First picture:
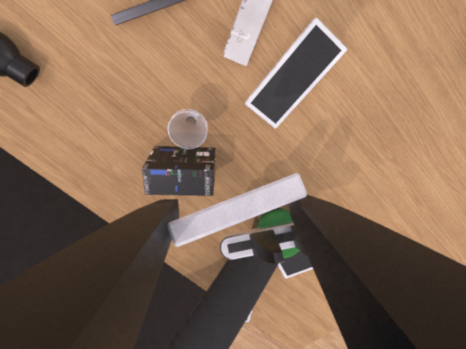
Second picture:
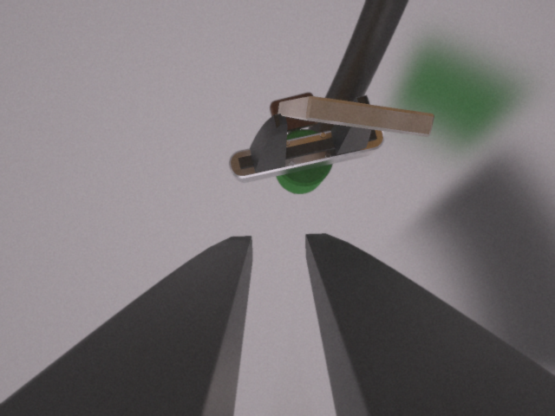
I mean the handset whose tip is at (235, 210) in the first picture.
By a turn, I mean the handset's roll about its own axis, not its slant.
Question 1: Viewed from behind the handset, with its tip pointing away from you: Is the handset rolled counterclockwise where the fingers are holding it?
Yes
